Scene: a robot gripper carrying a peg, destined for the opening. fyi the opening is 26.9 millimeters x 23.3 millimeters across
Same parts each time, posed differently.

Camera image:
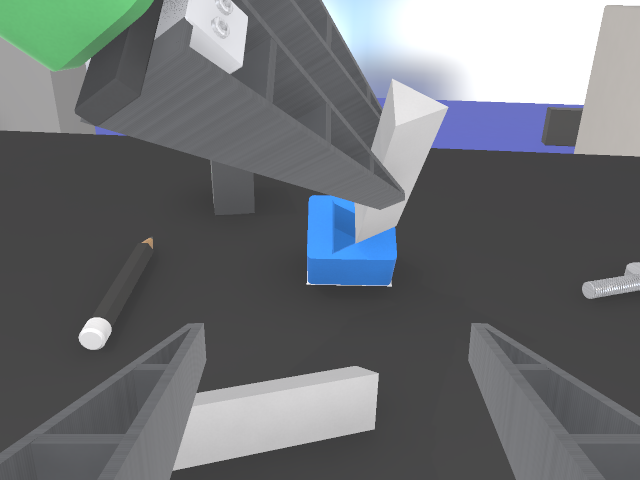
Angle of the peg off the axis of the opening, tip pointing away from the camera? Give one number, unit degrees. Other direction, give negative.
1.3
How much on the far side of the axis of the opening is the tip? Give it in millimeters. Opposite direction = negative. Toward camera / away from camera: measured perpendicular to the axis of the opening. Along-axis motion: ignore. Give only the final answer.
1.3
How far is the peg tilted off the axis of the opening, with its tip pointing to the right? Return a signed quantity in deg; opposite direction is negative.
-6.5
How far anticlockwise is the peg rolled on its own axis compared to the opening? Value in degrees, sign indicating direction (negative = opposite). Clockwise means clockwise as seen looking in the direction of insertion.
0.4
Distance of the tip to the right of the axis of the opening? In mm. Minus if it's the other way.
7.6
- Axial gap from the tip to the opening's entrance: 1.8 mm

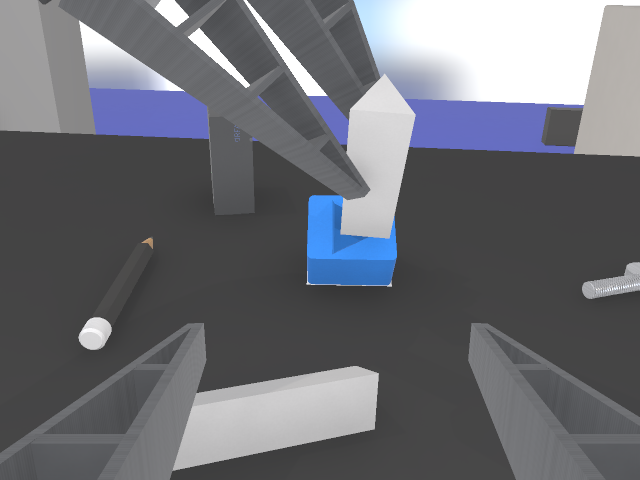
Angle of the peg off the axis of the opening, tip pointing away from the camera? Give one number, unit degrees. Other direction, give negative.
0.4
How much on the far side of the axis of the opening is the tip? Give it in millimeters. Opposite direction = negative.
0.9
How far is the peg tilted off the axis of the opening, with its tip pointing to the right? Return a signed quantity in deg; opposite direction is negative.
-0.2
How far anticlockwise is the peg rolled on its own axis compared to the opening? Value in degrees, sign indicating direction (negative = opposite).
-34.7
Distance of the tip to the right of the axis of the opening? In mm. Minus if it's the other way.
6.2
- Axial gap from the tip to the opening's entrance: 1.3 mm

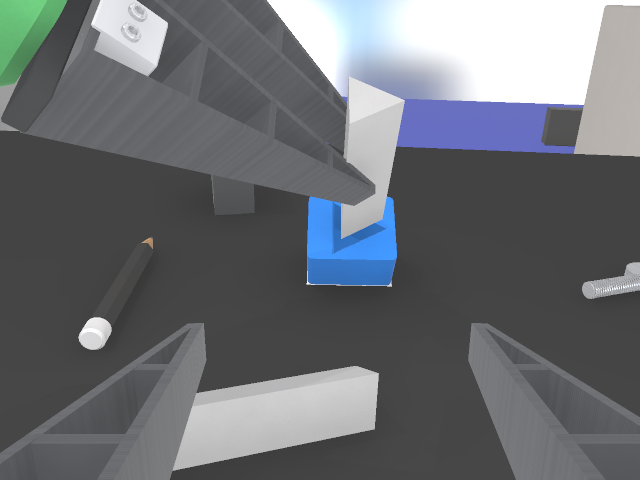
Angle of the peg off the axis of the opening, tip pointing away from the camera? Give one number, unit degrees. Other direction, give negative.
3.1
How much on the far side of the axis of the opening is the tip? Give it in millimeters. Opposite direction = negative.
3.9
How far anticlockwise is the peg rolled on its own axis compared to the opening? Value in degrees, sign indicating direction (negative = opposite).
0.0
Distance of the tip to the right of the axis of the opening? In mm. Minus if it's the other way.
1.1
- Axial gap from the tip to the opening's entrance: 0.8 mm

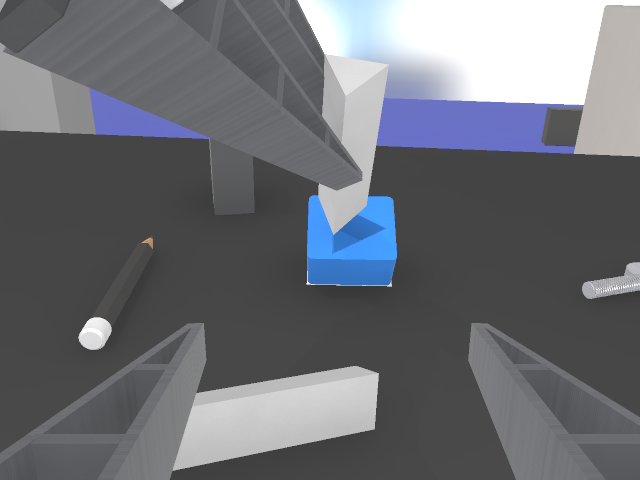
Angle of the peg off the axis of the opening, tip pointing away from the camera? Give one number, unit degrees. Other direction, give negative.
-1.8
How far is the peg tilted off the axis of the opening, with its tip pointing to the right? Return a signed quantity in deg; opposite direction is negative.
-1.1
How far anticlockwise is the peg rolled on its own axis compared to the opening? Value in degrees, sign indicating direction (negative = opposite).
18.4
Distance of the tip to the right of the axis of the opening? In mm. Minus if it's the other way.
-5.9
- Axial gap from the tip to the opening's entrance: 10.5 mm

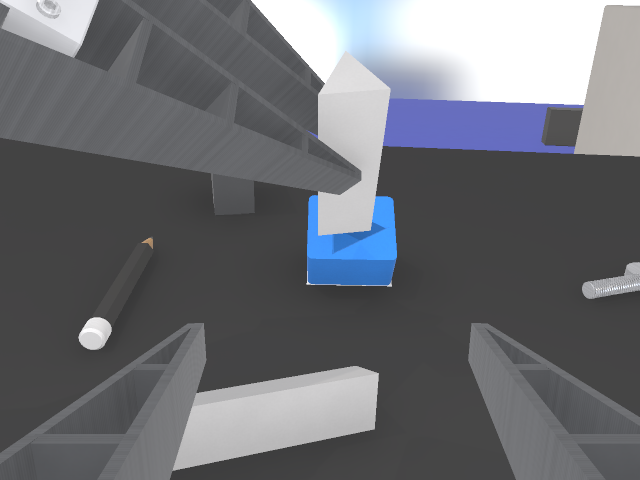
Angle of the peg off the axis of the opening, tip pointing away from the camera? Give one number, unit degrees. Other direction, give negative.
0.0
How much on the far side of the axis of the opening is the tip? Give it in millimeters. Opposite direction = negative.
-10.1
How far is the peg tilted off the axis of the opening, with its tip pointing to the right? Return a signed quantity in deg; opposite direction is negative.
0.3
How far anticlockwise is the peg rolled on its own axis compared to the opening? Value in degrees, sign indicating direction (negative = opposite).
-22.3
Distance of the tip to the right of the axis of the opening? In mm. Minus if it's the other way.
-4.2
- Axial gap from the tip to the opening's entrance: 18.2 mm

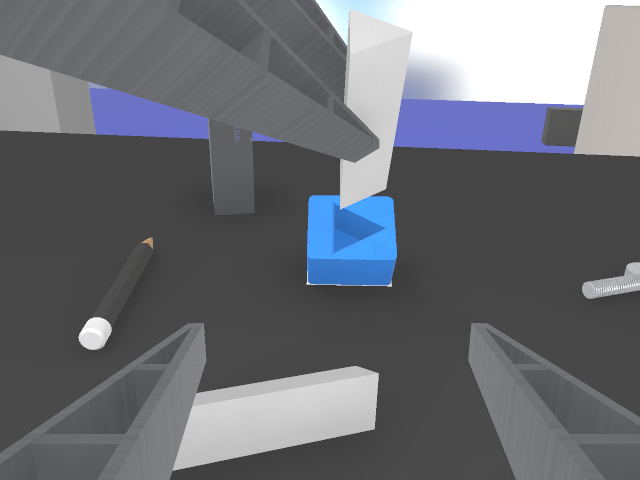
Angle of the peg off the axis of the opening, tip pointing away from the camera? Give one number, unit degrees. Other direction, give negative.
0.0
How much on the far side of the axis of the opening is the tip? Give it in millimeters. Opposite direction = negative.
0.0
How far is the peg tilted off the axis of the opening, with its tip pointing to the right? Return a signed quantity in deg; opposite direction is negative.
0.0
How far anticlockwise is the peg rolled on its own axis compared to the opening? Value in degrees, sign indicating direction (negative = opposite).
0.0
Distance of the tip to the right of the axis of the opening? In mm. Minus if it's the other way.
0.0
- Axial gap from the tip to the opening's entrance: 27.5 mm

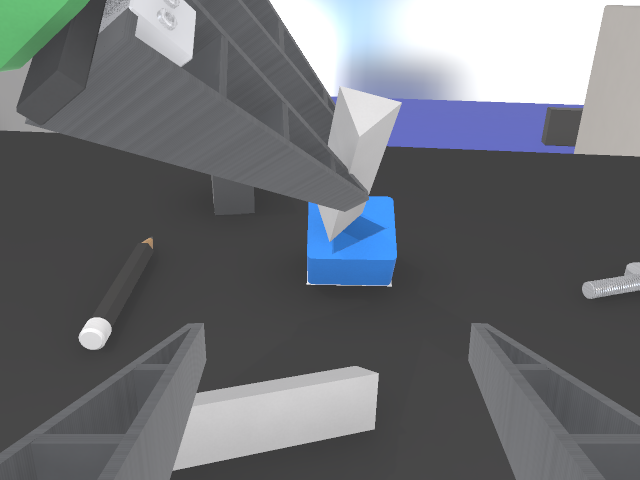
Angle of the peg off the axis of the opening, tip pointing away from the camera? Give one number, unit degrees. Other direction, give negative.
5.5
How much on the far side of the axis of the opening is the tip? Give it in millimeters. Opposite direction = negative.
2.2
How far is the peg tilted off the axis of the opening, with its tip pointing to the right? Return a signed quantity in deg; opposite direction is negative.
-6.4
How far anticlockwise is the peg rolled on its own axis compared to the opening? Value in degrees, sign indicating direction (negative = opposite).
17.6
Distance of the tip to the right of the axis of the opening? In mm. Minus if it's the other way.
-7.2
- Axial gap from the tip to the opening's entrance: 2.3 mm

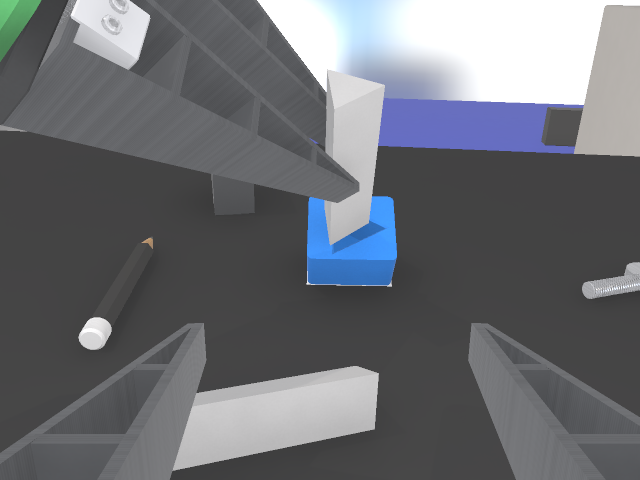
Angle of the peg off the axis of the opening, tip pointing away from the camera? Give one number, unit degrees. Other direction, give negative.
-3.9
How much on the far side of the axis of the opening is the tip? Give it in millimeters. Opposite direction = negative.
-0.9
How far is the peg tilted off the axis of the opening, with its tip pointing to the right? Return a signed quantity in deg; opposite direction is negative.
0.6
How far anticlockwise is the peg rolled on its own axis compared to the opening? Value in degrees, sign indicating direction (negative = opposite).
7.0
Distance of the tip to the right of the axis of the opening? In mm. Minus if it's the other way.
-4.7
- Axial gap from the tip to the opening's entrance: 1.7 mm
